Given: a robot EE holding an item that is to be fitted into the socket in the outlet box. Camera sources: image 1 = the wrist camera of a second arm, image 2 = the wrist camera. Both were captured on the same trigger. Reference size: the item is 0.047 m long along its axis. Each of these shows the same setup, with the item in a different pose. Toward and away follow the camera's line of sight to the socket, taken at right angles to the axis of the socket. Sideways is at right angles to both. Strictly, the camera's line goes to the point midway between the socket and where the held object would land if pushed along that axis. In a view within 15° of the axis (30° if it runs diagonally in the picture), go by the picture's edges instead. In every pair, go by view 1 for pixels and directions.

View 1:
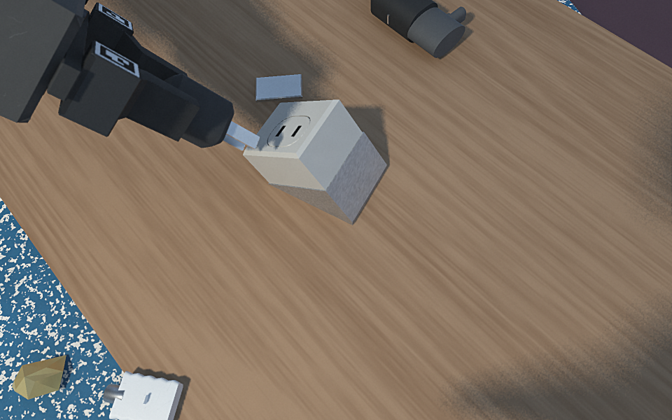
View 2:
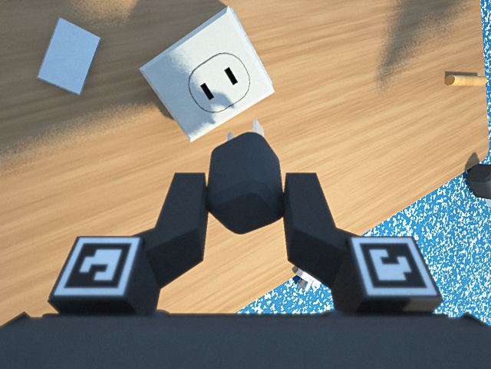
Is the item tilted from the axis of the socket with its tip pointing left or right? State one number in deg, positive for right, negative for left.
18.0
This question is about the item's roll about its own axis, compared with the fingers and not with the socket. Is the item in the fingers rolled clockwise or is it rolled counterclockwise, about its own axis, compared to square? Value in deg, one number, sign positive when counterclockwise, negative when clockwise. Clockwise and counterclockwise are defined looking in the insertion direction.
31.8
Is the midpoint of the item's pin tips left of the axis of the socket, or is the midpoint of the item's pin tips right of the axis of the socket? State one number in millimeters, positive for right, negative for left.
-18.3
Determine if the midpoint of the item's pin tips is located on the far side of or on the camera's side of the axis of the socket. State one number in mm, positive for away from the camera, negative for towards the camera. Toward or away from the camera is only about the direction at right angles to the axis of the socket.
-10.6
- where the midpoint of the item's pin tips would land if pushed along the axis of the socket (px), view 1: (267, 162)

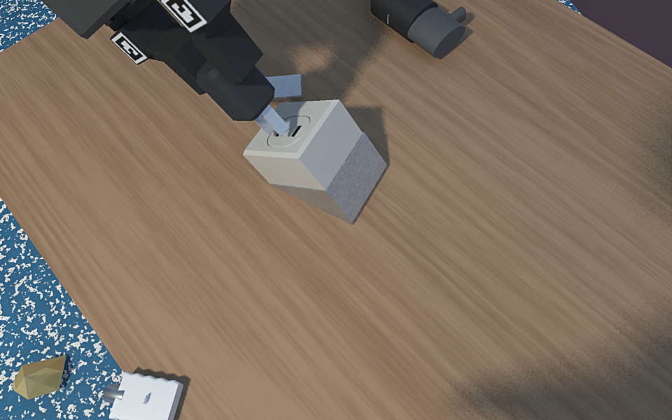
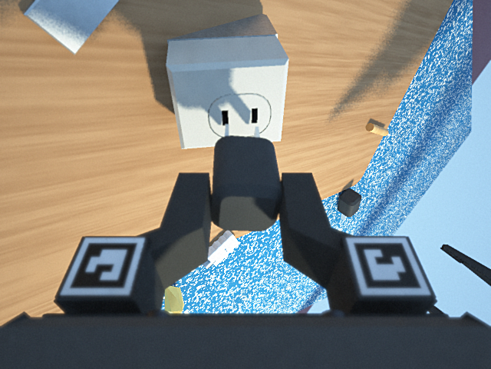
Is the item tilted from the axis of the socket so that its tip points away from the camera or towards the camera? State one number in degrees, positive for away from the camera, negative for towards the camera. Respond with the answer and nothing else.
-4.4
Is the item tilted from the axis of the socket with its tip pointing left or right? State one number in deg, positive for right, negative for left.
2.4
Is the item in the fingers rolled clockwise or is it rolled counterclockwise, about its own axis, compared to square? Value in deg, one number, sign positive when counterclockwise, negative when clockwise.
-6.8
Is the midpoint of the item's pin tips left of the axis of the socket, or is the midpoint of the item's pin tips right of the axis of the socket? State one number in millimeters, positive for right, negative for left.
-3.9
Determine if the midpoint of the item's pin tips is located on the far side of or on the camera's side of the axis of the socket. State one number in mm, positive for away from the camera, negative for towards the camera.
-2.1
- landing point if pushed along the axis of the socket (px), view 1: (283, 137)

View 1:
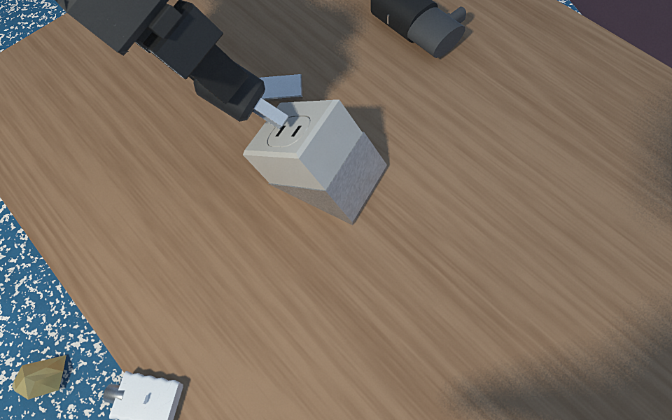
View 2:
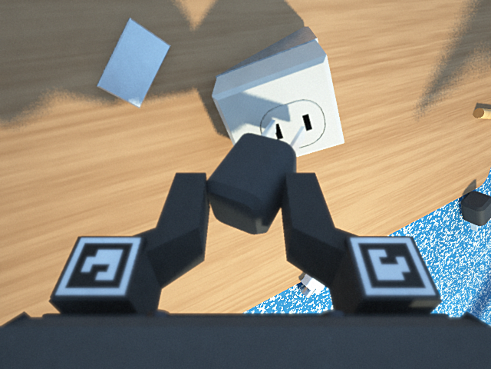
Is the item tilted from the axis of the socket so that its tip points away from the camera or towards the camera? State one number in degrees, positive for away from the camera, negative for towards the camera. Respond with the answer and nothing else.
-25.5
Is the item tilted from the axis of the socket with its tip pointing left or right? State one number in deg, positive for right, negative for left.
17.8
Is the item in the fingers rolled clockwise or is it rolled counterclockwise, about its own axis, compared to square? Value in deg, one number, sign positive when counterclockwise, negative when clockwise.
8.0
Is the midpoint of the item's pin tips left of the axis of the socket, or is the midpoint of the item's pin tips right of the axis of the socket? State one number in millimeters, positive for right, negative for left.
1.0
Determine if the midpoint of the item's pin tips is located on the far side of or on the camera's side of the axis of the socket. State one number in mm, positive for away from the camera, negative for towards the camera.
2.3
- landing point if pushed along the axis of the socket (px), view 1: (288, 128)

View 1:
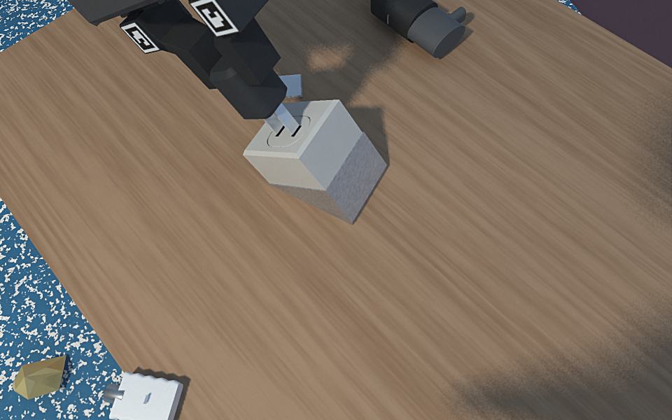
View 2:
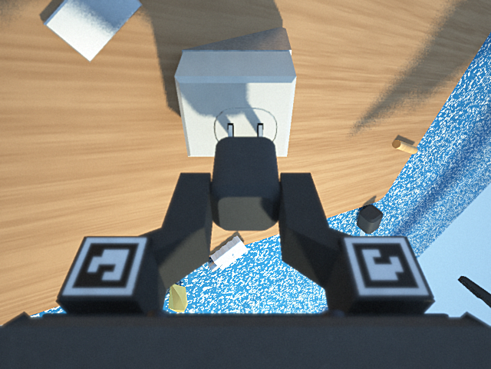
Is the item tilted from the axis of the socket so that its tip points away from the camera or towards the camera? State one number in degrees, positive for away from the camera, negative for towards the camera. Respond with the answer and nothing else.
0.0
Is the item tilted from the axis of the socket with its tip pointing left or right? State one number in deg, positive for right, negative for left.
0.0
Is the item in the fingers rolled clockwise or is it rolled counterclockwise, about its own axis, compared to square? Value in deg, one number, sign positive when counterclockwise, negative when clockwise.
0.0
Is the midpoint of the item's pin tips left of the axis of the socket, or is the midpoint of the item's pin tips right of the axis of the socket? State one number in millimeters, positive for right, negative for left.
0.0
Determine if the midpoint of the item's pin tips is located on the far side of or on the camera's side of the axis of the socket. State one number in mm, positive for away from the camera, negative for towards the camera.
0.0
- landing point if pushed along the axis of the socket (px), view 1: (288, 131)
